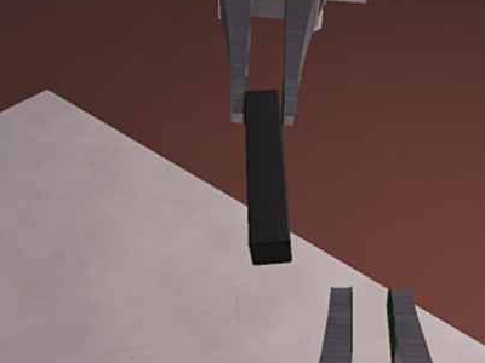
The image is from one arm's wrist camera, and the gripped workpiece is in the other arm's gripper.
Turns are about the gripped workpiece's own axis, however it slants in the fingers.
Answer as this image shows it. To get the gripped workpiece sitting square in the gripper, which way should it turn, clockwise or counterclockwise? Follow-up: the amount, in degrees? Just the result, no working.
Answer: Clockwise, 6.4°
